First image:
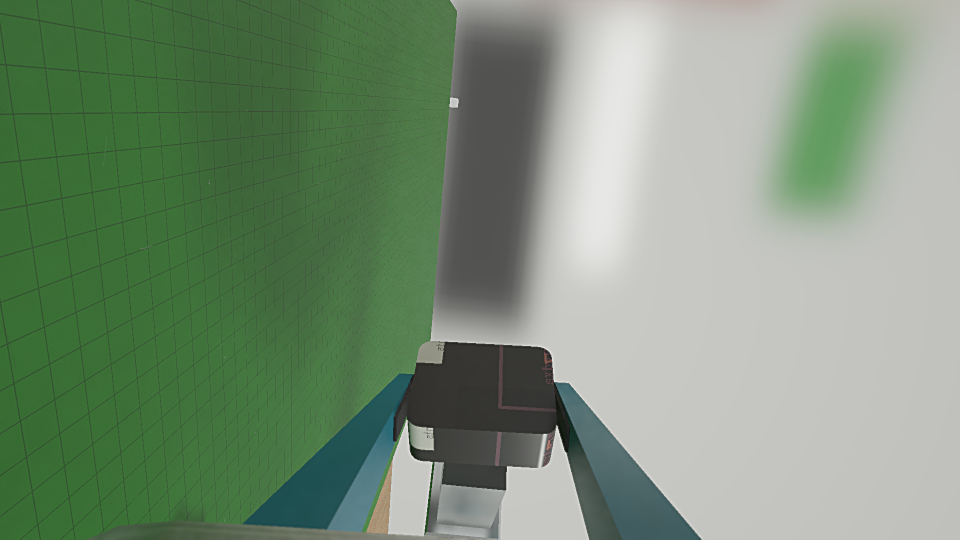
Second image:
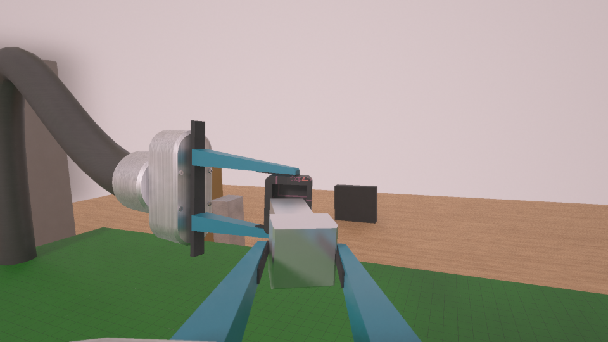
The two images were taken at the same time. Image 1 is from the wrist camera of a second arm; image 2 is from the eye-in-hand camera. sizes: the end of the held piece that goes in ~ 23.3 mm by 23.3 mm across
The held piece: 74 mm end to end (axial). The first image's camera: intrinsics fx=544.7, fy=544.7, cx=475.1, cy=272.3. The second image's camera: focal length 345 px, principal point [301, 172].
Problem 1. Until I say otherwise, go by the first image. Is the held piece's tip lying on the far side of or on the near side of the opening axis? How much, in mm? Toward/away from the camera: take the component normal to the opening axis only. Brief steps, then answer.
Tip at [476, 455], opening at [492, 417]
Gap along the axis ≈ 23.1 mm
Pushed straight in, it lands at [477, 416]
Its miss has a component of 0.0 px to the far side
Scale that way ≈ 2.37 px/mm
Offset = 0.0 / 2.37 = 0.0 mm
Answer: 0.0 mm
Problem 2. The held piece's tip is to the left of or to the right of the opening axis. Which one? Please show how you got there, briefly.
Tip at [476, 455], opening at [492, 417]
Gap along the axis ≈ 23.1 mm
Pushed straight in, it lands at [477, 416]
Its miss has a component of 14.4 px left
Scale that way ≈ 2.89 px/mm
Offset = 14.4 / 2.89 = 5.0 mm
Answer: Left
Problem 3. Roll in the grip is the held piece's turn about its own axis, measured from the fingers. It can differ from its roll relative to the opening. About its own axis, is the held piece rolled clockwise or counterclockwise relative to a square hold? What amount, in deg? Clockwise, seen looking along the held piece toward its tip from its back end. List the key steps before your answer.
Across its tip, its midline runs from [444, 452] to [507, 458]
Square in the fingers, that would run from [444, 452] to [507, 458]
So it's rolled about 0°
Answer: 0°
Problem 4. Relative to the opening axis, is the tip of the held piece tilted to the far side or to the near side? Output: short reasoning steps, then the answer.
Tip at [476, 455]
50 mm back along its center line: [465, 497]
If it were straight, that would be at [473, 524]
The difference has a component of 23.9 px to the far side
At about 2.2 px/mm, that's 23.9 / 2.2 = 10.9 mm
Its back end leans asin(10.9 / 50) = 13° that way, so its tip points to the near side
Answer: Near side
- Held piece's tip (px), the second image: [286, 214]
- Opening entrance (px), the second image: [288, 201]
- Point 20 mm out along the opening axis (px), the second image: [286, 206]
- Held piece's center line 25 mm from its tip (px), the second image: [291, 226]
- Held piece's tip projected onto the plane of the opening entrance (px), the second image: [288, 208]
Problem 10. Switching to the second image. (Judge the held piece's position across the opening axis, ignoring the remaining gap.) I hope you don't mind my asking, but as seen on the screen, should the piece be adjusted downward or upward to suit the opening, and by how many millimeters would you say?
Upward, 5.0 mm
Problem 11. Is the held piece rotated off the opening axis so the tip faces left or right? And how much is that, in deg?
12° left
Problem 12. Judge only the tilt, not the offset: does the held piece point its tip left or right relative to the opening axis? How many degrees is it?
12° left
